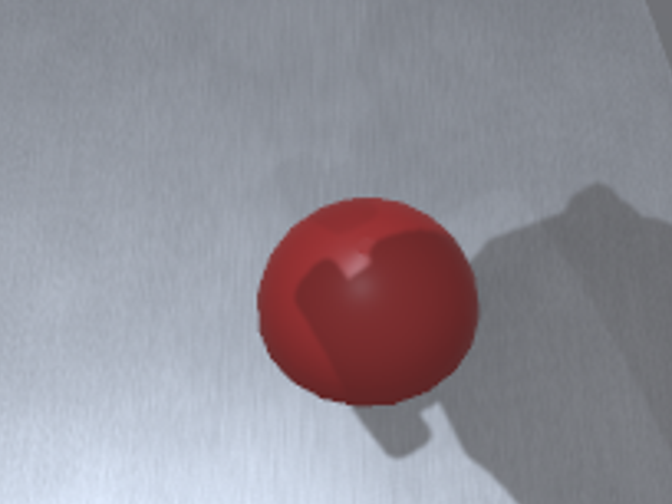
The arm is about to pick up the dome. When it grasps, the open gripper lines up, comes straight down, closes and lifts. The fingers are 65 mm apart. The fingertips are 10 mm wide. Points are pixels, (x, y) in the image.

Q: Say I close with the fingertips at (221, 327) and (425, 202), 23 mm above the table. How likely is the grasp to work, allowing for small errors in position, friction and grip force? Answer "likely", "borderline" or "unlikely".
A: unlikely
